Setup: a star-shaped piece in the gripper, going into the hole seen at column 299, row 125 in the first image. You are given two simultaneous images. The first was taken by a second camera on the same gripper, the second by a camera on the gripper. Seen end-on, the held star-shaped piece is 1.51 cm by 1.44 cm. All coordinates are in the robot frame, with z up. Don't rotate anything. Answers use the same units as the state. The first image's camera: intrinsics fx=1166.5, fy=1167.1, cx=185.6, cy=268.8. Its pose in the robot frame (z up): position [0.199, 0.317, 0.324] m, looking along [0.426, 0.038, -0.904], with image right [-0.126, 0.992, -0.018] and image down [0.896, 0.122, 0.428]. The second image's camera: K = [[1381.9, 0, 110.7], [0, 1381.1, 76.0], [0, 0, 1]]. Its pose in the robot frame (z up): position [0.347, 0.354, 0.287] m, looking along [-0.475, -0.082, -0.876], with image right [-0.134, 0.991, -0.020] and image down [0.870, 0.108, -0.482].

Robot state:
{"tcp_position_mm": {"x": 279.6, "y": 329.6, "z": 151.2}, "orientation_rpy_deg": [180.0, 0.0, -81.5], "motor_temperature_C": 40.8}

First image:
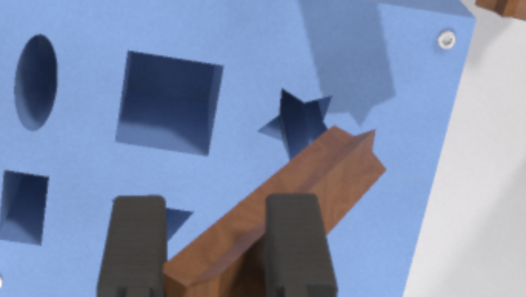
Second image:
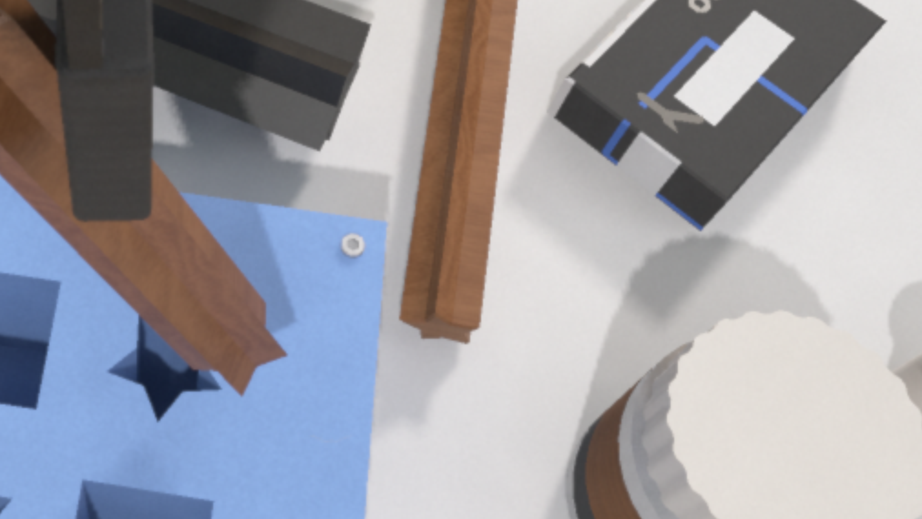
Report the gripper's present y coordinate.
329.6

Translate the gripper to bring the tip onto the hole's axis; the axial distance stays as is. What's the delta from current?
{"x": -0.7, "y": -11.1, "z": 0.0}

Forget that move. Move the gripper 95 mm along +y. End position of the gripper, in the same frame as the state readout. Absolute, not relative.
{"x": 279.6, "y": 424.6, "z": 151.2}
